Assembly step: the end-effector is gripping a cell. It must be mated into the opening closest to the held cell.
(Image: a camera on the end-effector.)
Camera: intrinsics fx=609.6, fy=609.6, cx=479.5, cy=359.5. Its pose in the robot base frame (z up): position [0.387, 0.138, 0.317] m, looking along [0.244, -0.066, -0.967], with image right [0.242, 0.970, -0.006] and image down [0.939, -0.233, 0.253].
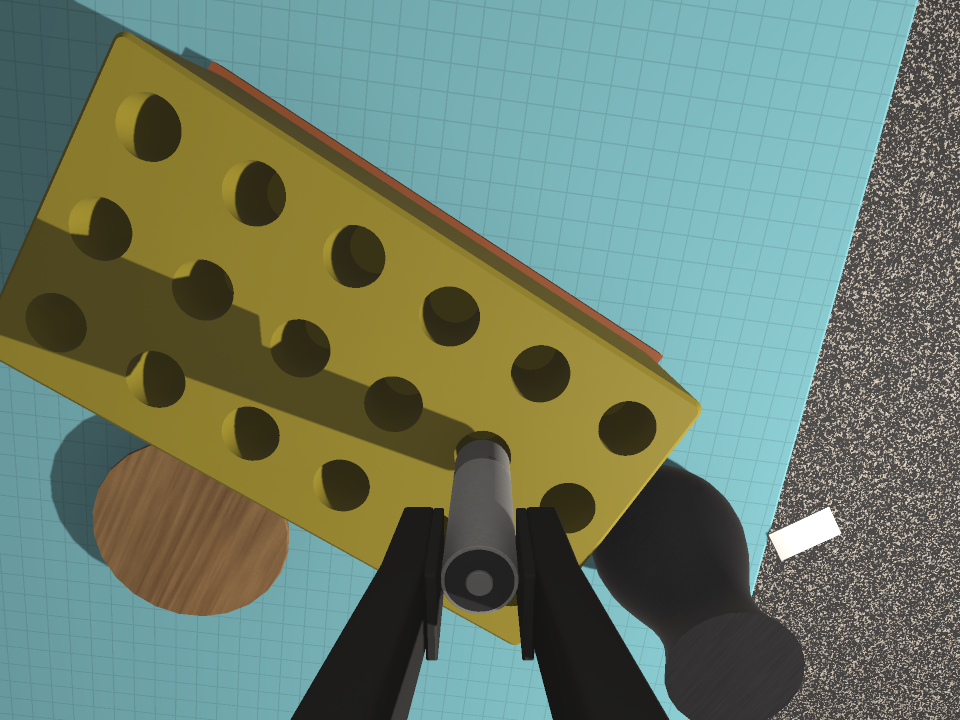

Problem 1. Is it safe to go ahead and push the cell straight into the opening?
Yes. It's lined up and straight, so guide it straight in.
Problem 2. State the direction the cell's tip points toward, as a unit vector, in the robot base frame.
[0.00, 0.01, -1.00]
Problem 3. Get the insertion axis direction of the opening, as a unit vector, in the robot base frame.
[0.00, 0.00, -1.00]
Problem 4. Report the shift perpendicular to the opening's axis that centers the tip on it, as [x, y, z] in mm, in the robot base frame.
[0.2, -0.1, 0.0]
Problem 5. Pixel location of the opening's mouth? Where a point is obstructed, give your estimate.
(482, 457)
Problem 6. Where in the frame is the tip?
(482, 464)
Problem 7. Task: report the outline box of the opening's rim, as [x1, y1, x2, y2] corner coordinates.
[453, 430, 511, 483]
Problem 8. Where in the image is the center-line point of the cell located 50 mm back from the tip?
(480, 546)
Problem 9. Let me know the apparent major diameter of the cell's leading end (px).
54 px
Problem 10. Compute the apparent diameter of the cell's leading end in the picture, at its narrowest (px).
50 px
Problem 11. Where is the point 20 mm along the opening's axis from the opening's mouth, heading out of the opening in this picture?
(482, 483)
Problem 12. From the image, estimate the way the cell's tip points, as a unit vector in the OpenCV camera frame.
[0.01, -0.25, 0.97]
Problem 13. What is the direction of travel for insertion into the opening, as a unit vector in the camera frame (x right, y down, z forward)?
[0.01, -0.25, 0.97]
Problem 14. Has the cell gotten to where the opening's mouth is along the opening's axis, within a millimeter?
no
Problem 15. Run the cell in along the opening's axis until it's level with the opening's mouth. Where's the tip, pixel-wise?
(482, 457)
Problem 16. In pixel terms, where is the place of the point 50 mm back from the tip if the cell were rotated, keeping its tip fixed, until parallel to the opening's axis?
(482, 546)
